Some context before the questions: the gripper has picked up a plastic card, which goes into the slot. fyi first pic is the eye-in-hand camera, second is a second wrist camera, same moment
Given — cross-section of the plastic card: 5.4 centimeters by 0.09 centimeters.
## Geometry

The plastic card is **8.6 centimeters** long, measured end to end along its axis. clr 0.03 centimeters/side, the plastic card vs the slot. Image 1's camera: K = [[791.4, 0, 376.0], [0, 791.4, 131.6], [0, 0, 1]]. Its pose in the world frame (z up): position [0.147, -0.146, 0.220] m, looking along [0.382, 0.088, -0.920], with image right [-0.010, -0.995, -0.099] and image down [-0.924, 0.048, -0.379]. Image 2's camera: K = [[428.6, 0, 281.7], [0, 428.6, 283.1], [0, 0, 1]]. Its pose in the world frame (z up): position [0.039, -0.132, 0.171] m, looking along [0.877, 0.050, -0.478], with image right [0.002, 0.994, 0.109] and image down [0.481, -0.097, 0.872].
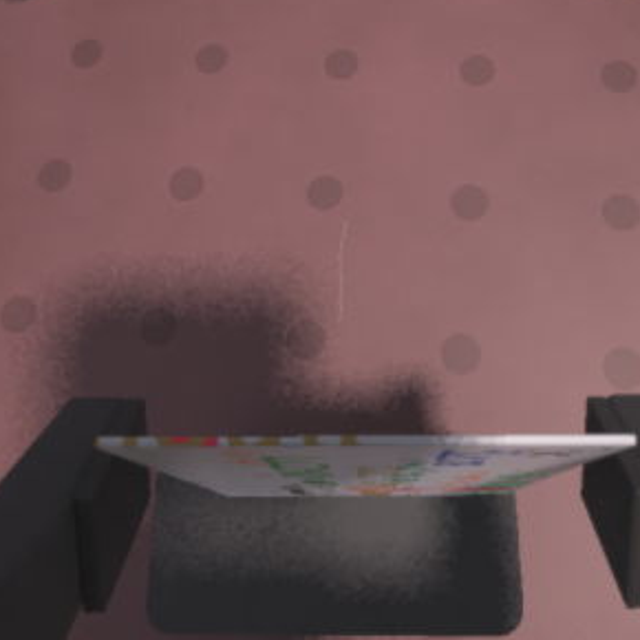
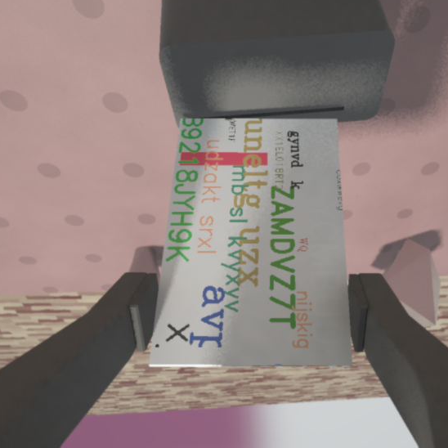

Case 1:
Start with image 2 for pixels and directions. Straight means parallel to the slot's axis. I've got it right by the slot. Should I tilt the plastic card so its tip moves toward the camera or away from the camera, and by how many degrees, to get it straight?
Tip away from the camera, 5°
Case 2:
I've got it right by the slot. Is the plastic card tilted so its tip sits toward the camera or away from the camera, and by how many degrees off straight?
Tip toward the camera, 5°
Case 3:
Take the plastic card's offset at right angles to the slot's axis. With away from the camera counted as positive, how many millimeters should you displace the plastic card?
3.0 mm
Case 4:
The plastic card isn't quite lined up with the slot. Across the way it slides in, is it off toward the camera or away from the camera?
toward
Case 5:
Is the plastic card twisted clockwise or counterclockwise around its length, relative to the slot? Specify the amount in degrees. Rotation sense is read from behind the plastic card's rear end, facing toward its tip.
0°
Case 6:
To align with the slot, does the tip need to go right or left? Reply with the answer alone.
Right
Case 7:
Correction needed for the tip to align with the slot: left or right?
Right
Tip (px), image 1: (366, 493)
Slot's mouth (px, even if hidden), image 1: (350, 477)
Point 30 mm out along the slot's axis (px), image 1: (327, 481)
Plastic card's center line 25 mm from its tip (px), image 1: (366, 484)
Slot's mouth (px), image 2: (268, 114)
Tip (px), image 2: (258, 119)
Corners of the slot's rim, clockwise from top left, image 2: (193, 118), (342, 106), (341, 110), (194, 121)
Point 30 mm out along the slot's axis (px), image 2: (277, 177)
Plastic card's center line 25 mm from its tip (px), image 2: (256, 178)
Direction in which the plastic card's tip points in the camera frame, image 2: [0.00, -0.92, 0.40]
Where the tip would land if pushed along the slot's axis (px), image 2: (257, 108)
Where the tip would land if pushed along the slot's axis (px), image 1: (369, 492)
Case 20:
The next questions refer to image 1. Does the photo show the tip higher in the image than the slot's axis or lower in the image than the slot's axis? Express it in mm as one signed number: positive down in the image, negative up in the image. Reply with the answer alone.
2.7
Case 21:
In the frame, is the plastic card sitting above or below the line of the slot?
Below
